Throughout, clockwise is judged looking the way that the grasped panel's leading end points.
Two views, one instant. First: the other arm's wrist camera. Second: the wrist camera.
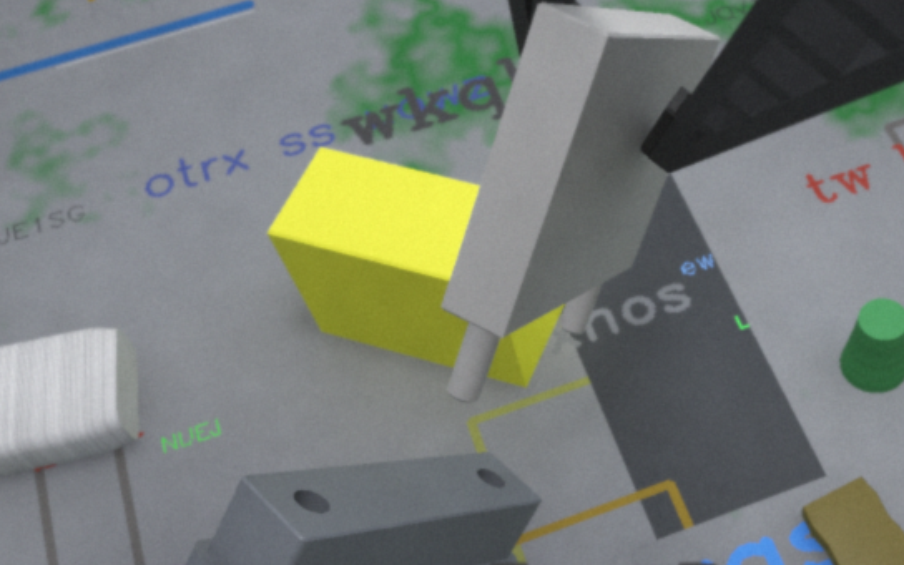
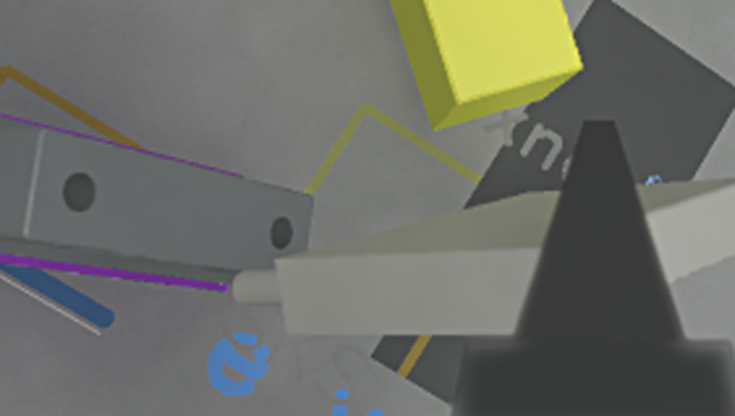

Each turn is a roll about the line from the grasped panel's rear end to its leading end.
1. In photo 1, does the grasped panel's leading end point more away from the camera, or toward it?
Away

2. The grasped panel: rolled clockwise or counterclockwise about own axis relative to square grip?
Clockwise
